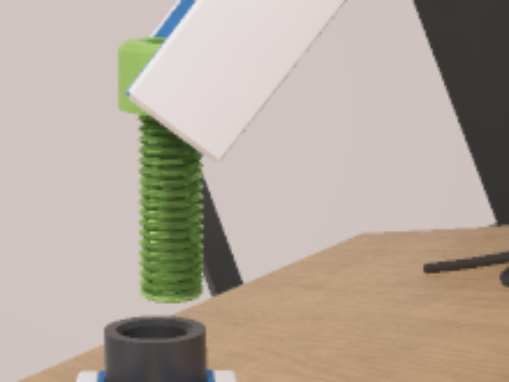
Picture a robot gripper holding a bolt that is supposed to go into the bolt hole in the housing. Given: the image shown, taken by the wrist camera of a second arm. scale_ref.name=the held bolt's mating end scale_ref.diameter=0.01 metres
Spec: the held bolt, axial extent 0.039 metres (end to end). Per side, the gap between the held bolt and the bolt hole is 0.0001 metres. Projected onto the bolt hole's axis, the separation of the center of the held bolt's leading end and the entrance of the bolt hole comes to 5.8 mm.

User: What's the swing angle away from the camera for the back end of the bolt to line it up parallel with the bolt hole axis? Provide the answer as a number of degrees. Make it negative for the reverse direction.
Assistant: 6
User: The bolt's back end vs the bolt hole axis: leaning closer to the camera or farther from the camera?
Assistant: Closer
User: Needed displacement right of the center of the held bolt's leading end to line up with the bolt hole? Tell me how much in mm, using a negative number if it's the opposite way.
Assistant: -2.7
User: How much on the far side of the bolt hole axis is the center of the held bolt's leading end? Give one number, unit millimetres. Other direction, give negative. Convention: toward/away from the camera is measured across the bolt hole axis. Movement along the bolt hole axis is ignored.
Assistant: -1.0
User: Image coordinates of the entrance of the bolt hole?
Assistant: (154, 328)
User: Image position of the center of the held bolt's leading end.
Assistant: (171, 292)
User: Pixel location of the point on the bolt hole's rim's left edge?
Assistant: (121, 329)
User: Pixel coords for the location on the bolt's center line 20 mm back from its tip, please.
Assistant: (170, 165)
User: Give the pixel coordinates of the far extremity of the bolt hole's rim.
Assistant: (154, 320)
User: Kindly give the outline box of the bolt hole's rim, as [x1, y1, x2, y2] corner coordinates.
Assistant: [121, 320, 187, 337]
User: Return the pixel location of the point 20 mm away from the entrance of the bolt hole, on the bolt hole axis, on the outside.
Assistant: (151, 200)
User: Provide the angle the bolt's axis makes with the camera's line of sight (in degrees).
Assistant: 71 deg
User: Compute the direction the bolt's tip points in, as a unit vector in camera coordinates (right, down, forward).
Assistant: [0.01, 0.99, 0.17]
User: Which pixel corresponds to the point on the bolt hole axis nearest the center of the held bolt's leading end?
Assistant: (153, 291)
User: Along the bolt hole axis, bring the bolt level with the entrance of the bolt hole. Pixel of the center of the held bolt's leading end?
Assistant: (172, 330)
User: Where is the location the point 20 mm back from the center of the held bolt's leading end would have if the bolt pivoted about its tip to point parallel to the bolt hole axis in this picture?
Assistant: (168, 163)
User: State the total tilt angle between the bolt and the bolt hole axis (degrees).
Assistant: 6 deg
